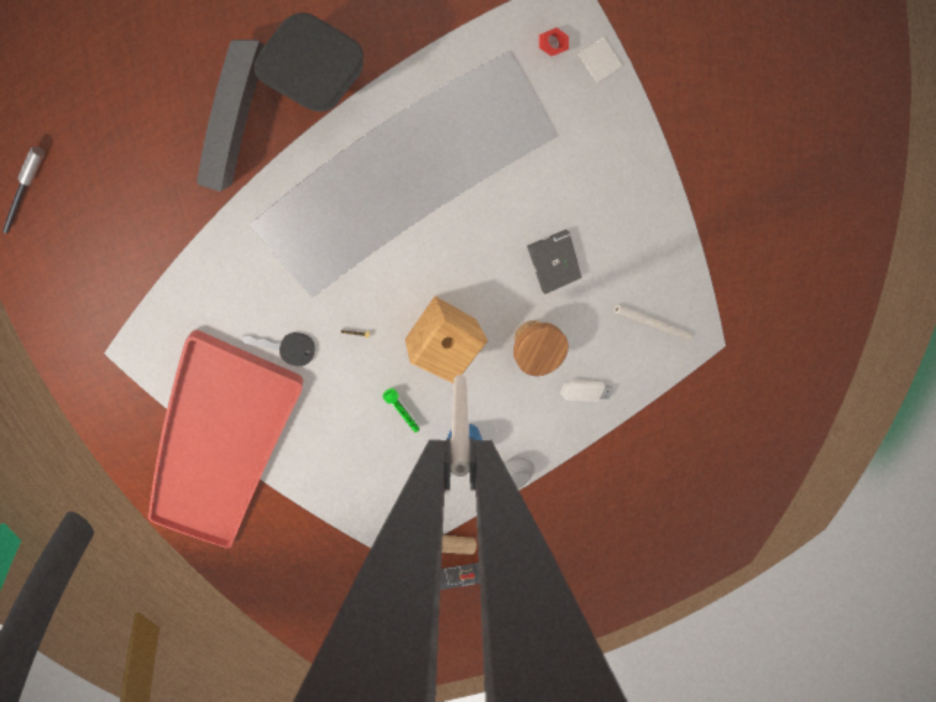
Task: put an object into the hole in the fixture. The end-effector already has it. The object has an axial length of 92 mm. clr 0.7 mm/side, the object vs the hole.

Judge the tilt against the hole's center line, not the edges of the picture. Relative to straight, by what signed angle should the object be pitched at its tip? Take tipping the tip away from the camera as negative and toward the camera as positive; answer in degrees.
+18°
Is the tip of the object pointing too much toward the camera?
No
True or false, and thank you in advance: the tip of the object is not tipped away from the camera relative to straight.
False
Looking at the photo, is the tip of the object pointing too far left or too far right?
It's pointing too far right.
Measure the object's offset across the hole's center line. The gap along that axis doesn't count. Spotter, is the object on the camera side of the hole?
No
